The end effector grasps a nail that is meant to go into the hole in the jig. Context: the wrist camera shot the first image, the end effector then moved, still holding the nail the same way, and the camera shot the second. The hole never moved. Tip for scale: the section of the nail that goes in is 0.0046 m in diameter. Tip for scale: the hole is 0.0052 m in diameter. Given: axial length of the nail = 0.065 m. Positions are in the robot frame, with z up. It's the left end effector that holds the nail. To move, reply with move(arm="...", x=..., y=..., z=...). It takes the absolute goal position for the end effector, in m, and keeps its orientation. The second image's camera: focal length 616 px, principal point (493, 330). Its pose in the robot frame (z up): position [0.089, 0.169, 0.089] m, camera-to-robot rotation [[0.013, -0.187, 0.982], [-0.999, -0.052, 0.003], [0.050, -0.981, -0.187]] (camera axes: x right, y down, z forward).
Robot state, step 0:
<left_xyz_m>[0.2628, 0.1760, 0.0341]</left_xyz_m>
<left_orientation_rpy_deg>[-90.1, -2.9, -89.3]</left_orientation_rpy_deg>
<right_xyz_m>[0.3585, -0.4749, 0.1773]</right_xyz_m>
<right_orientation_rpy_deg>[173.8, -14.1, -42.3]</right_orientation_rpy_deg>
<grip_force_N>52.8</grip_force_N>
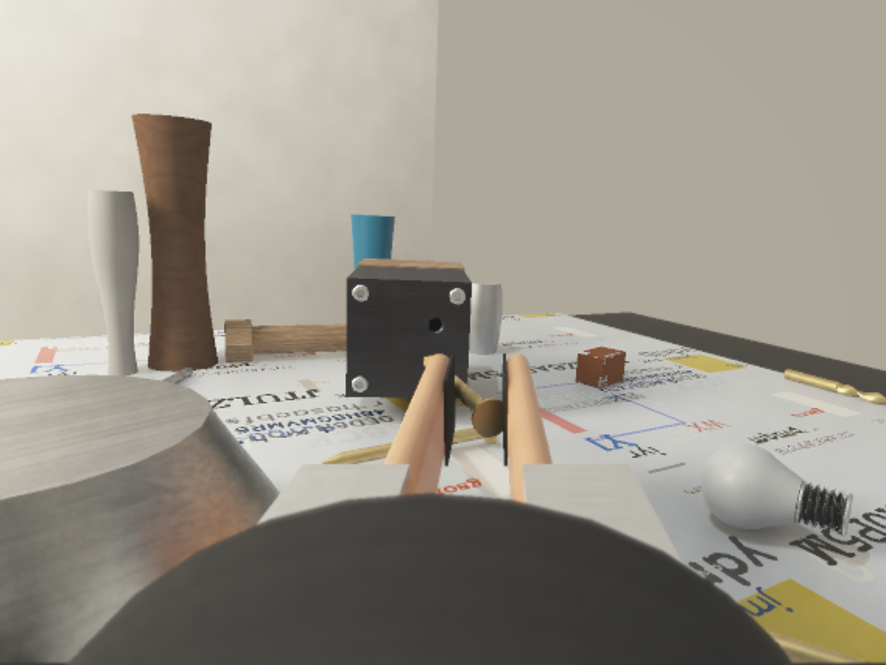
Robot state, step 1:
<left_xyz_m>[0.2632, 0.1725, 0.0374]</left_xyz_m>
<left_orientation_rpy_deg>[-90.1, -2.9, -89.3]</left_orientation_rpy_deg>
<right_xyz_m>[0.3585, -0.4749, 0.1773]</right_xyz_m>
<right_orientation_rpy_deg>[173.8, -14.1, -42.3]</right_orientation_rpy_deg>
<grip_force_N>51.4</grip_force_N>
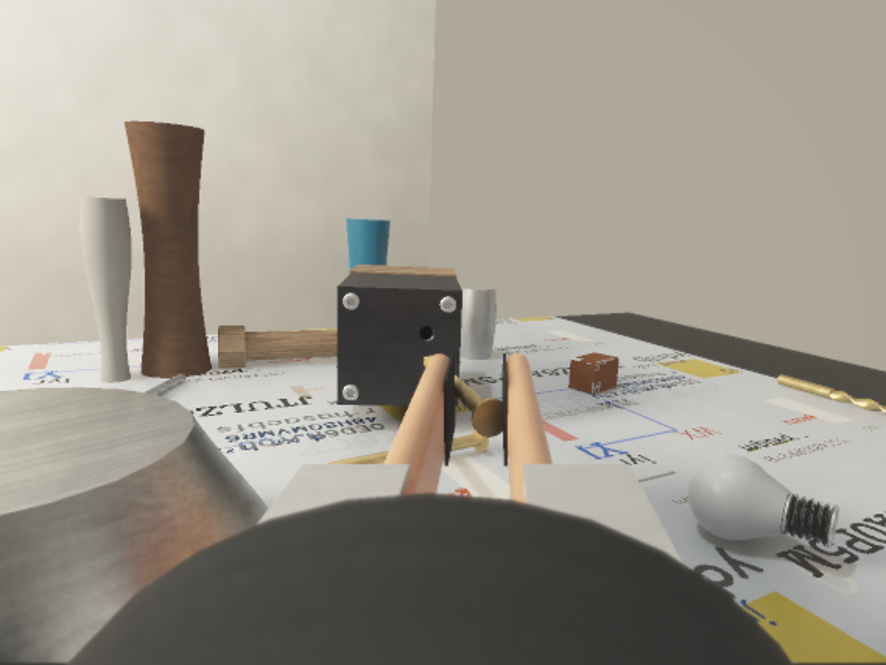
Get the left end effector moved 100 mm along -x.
move(arm="left", x=0.1632, y=0.1725, z=0.0374)
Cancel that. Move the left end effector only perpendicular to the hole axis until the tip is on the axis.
move(arm="left", x=0.2633, y=0.1719, z=0.0405)
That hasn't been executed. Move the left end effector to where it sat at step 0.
move(arm="left", x=0.2628, y=0.1760, z=0.0341)
